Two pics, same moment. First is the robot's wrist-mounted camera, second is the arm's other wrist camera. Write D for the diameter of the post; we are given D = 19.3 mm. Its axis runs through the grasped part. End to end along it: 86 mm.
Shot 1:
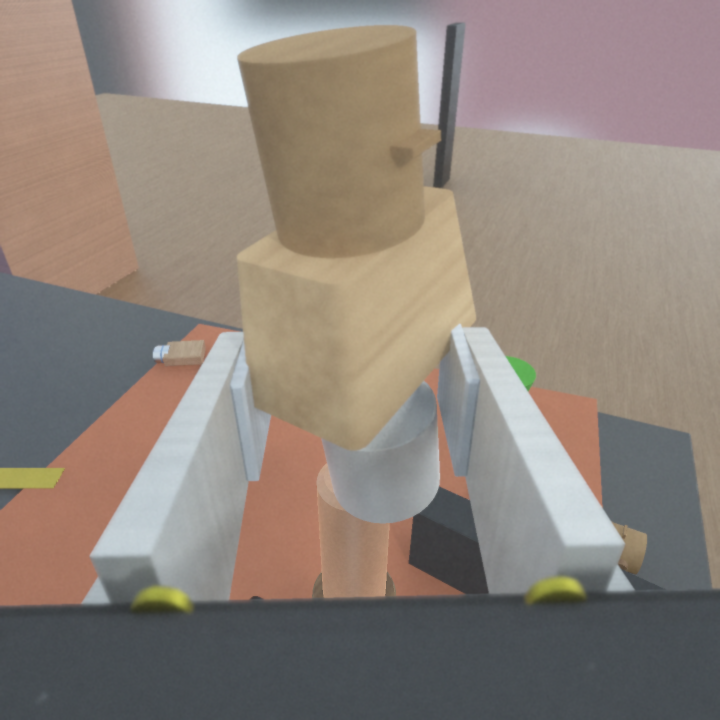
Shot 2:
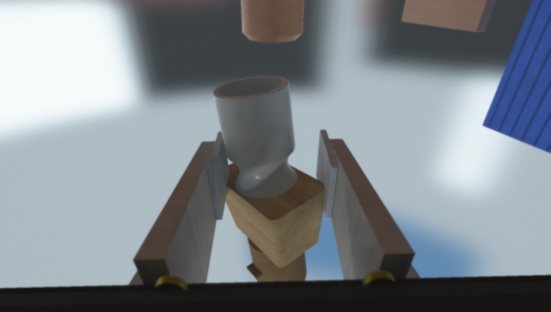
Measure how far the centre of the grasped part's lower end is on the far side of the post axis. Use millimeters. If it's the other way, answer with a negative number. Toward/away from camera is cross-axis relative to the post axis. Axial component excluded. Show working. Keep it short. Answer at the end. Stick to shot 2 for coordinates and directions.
Shot 2: leading end at (250, 85), post at (272, 38)
Shot 1: leading end at (385, 478), post at (354, 475)
Let g be the gap along the axis, d the offset away from shot 2's camera, and s the offset to the right in shot 2
s ≈ -7.3 mm
In shot 2 it looks 13.7 mm out along the axis: 0.99 g - 0.15 d - 0.01 s = 13.7
In shot 1 it looks -0.5 mm out along the axis: 0.67 g + 0.74 d + 0.01 s = -0.5
Solving: g = 12.0 mm, d = -11.5 mm
=> -11.5
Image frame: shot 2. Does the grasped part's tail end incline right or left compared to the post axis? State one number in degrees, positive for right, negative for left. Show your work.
Leading end at (250, 85)
50 mm back along its center line: (271, 210)
If it were straight, that would be at (255, 208)
The difference has a component of 15.6 px right
At about 2.51 px/mm, that's 15.6 / 2.51 = 6.2 mm
Its tail end leans asin(6.2 / 50) = 7° that way, so its leading end points left
=> 7
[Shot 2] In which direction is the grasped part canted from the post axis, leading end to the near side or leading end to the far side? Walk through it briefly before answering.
Leading end at (250, 85)
50 mm back along its center line: (271, 210)
If it were straight, that would be at (255, 208)
The difference has a component of 3.9 px to the near side
At about 1.69 px/mm, that's 3.9 / 1.69 = 2.3 mm
Its tail end leans asin(2.3 / 50) = 3° that way, so its leading end points to the far side
=> far side
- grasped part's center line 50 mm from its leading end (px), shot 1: (359, 285)
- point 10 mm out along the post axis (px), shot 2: (272, 69)
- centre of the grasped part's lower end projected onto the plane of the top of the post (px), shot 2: (249, 45)
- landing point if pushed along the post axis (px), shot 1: (384, 513)
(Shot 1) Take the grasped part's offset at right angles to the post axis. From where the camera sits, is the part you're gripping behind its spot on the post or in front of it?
In front
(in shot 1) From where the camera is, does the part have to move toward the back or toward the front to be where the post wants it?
back
